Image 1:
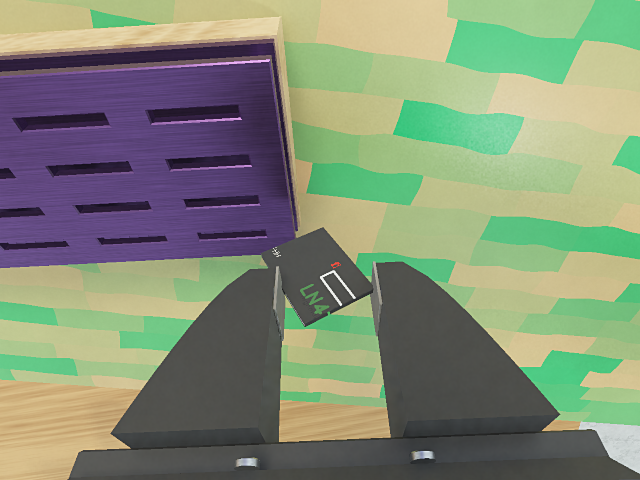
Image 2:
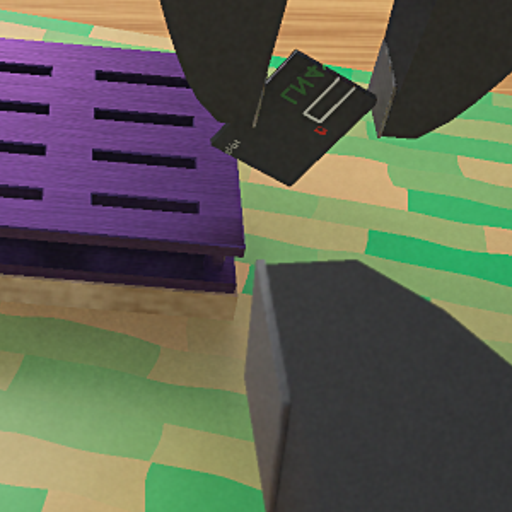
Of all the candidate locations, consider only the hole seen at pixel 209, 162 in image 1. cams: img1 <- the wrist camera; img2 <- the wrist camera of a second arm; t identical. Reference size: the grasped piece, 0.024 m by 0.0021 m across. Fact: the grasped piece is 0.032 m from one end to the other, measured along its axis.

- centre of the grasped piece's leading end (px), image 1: x=292, y=241
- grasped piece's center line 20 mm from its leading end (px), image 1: x=320, y=279
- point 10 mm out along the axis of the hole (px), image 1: x=202, y=182
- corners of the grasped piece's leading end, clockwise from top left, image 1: x=260, y=252, x=322, y=226, x=323, y=230, x=261, y=257
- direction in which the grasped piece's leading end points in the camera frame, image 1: [-0.48, -0.60, 0.64]
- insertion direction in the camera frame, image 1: [-0.02, -0.72, 0.70]
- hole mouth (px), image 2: x=144, y=117
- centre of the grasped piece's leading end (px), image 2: x=250, y=164
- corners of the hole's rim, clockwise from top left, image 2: x=95, y=108, x=192, y=117, x=193, y=126, x=95, y=117
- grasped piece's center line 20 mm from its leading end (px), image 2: x=303, y=109
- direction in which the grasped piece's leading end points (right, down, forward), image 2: [-0.53, 0.62, 0.58]
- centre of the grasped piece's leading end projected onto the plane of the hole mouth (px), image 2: x=242, y=195
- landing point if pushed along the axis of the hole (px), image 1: x=293, y=220

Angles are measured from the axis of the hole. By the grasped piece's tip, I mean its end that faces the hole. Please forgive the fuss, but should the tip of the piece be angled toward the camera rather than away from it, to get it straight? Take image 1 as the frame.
Yes

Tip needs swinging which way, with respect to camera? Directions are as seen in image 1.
Toward the camera.

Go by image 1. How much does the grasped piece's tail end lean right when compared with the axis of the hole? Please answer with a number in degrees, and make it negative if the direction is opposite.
26.1

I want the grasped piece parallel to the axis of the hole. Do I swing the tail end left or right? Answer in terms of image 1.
left

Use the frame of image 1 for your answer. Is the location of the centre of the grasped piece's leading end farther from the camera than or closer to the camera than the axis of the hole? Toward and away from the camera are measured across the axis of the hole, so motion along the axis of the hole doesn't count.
farther

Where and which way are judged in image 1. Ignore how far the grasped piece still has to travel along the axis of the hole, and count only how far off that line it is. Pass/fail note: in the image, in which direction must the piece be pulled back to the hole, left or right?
Left

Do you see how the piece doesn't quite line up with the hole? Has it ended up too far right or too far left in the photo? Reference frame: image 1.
It's ended up too far right.
